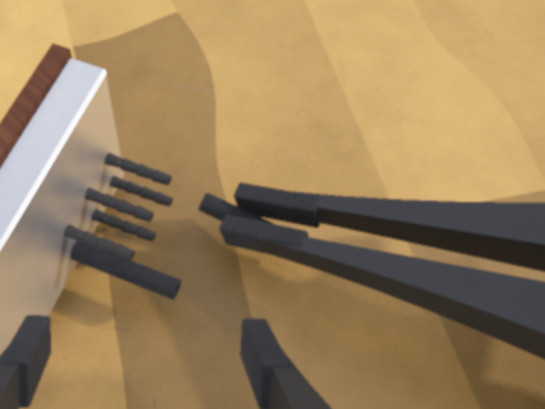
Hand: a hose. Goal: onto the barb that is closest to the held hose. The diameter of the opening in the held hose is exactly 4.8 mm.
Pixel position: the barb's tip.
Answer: (171, 202)

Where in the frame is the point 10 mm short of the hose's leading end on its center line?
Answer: (227, 213)

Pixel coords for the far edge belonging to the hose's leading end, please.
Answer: (203, 201)

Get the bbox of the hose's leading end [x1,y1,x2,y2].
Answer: [197, 192, 206, 210]

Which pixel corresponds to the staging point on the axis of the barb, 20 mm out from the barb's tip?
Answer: (223, 221)

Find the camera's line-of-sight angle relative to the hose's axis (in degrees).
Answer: 85.6°

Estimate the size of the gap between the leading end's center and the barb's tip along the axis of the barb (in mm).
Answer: 10.0 mm

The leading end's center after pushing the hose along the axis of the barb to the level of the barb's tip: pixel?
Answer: (176, 191)

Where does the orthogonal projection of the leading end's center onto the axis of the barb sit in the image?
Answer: (197, 211)

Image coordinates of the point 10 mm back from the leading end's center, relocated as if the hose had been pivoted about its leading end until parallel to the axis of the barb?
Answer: (228, 210)

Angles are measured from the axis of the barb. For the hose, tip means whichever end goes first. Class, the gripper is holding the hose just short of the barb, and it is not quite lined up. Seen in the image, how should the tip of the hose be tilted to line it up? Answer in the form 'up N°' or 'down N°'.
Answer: down 5.3°

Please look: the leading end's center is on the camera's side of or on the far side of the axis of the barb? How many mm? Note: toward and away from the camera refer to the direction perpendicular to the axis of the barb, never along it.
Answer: Unclear from this view: somewhere between 4.0 mm to the camera's side and 6.0 mm to the far side. I'd look again from closer, or from another side.

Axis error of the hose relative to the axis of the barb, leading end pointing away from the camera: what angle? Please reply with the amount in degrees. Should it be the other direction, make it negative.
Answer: -5.3

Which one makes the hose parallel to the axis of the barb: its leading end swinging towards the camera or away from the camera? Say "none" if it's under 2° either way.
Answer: away
